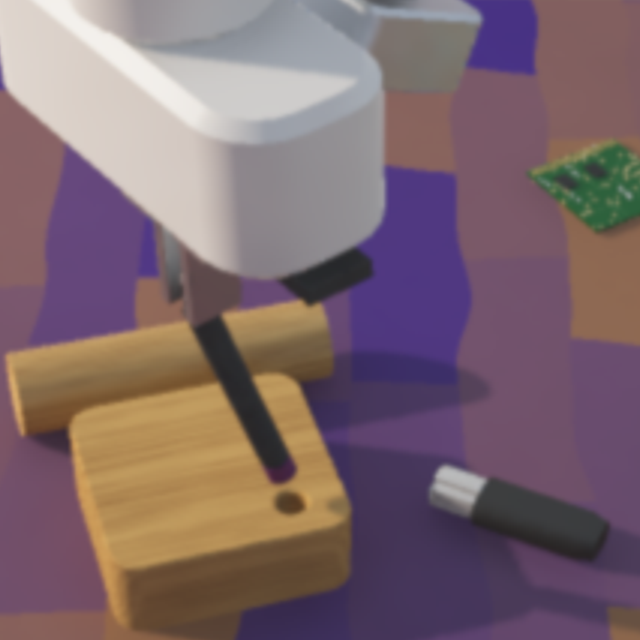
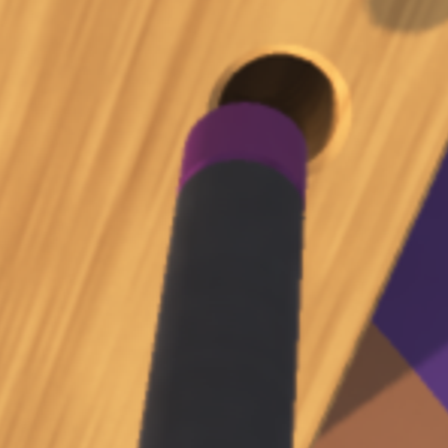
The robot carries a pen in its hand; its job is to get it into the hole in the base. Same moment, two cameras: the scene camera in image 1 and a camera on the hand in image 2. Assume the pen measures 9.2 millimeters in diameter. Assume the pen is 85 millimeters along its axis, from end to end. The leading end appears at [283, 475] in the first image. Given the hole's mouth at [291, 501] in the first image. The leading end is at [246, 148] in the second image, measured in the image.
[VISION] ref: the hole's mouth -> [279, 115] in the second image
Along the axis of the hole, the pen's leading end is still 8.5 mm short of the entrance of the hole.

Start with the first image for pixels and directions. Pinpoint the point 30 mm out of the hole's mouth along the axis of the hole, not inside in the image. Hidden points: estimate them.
[289, 425]
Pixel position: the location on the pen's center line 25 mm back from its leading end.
[255, 419]
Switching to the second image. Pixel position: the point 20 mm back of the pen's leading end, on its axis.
[229, 314]
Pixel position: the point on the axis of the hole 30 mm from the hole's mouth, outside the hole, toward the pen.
[316, 238]
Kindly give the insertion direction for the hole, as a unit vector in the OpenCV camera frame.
[0.00, -0.38, 0.93]
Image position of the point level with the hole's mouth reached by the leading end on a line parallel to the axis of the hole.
[239, 119]
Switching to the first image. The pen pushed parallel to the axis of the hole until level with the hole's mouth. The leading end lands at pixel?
[284, 496]
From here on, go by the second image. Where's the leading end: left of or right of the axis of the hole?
left
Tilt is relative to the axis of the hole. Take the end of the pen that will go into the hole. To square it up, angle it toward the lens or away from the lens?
Away from the lens
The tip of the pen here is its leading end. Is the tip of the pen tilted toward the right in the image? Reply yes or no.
yes
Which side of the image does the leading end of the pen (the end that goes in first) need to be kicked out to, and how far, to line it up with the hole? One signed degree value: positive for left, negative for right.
10.4°
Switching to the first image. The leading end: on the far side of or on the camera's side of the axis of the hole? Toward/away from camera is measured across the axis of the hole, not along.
far side
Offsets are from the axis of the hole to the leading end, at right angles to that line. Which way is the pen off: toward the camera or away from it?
Away from the camera, 2 mm.
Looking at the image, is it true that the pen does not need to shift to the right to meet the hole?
No
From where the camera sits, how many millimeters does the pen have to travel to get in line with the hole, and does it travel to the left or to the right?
2 mm, to the right
